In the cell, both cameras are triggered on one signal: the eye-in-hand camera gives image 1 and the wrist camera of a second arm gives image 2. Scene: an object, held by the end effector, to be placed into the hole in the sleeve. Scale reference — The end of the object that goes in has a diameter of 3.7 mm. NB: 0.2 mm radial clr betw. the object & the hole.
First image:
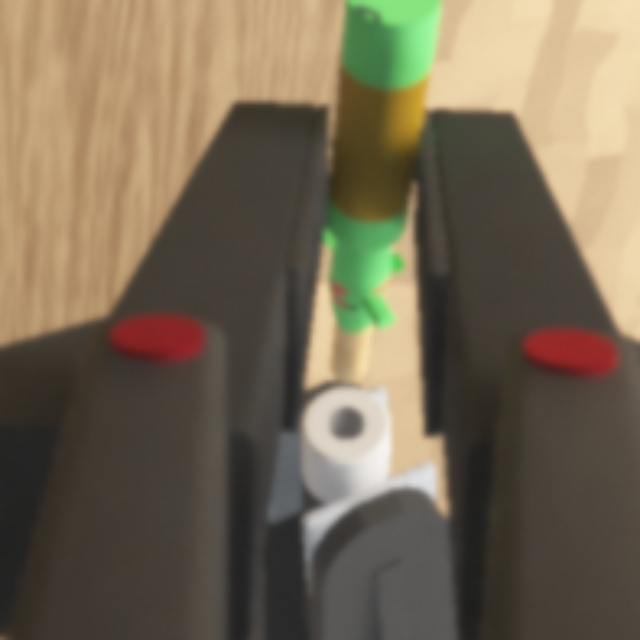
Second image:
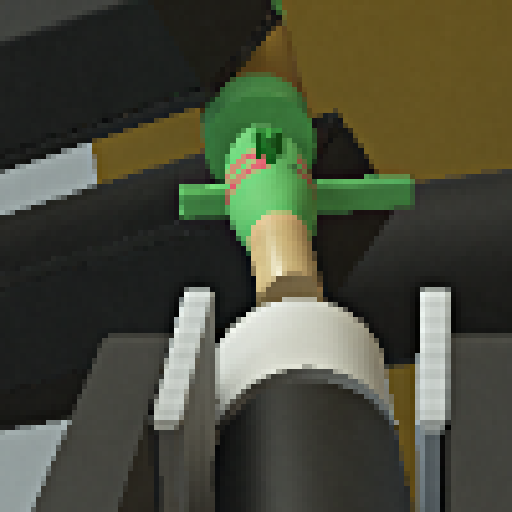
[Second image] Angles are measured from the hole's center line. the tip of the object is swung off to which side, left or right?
right
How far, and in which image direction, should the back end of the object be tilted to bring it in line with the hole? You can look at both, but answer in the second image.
2° to the right
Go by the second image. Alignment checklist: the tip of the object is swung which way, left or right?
right
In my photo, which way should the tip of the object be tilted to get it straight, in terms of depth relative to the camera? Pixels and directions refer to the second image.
Toward the camera
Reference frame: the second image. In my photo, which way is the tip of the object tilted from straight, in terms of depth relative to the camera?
Away from the camera
